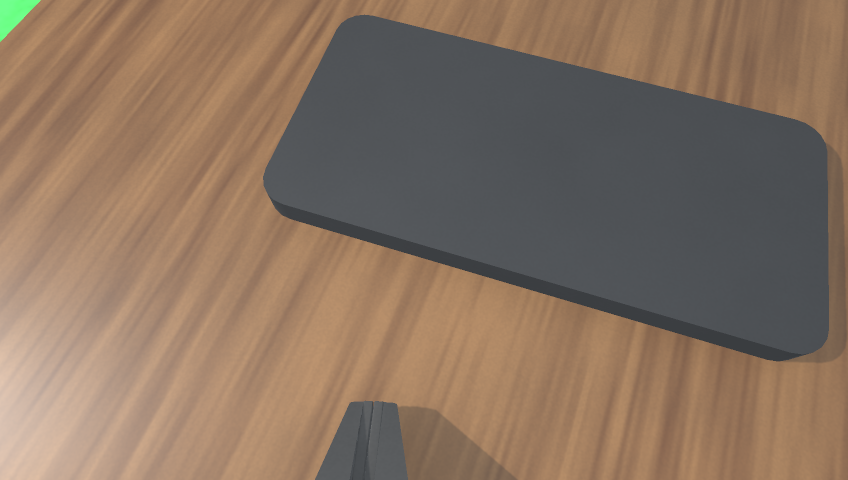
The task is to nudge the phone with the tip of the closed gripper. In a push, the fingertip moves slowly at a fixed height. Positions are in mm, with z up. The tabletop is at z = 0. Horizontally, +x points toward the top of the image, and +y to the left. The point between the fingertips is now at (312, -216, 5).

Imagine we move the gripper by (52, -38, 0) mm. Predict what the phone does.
It slides along with almost no turn.

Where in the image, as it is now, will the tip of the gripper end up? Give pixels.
(521, 212)
